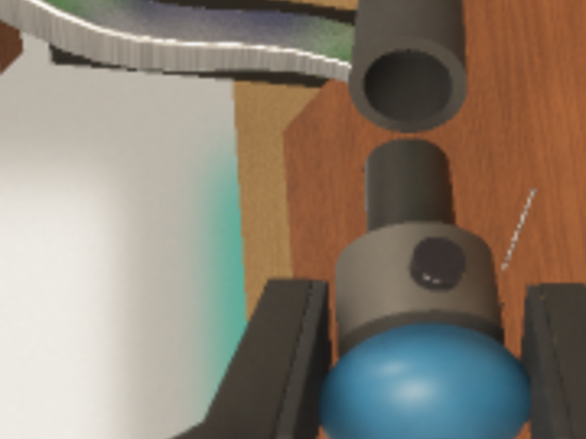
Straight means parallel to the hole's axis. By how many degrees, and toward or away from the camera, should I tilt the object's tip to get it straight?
9 degrees, away from the camera.

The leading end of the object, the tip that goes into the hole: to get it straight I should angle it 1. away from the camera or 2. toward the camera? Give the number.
1

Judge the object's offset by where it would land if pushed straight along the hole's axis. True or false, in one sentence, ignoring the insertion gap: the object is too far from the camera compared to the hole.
True, it is too far from the camera.

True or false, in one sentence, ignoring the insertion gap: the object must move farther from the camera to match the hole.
False, it must not move farther from the camera.

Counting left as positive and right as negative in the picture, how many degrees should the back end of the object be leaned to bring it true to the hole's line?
5°

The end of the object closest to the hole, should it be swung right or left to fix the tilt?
It should be swung right.

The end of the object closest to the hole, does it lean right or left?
It leans left.
